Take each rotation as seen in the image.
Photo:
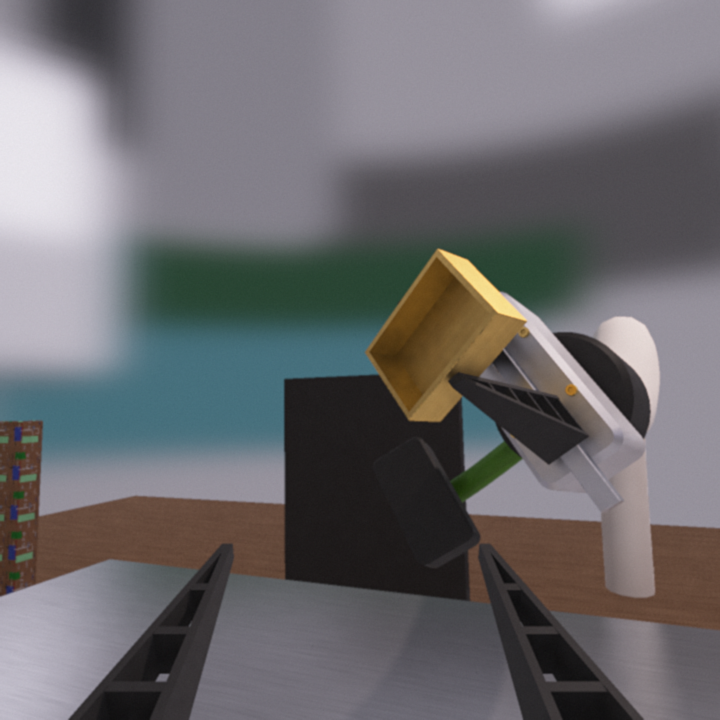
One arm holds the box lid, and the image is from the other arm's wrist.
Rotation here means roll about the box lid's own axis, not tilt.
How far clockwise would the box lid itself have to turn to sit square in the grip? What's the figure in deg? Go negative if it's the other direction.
4
